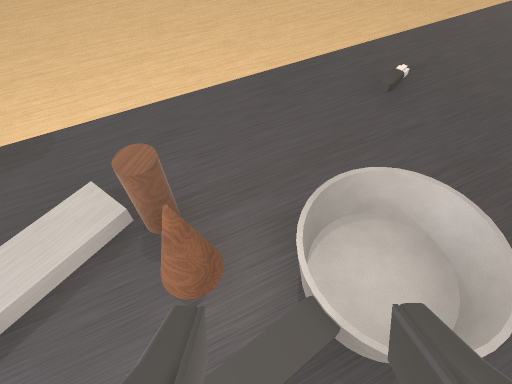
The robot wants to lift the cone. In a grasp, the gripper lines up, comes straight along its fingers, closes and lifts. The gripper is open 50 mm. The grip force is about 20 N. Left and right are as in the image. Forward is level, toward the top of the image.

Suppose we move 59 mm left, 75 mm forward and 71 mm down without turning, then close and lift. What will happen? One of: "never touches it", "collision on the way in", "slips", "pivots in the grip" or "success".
success

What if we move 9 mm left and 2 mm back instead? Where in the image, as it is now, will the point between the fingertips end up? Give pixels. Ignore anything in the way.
(265, 340)

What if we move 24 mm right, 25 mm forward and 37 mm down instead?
(342, 288)
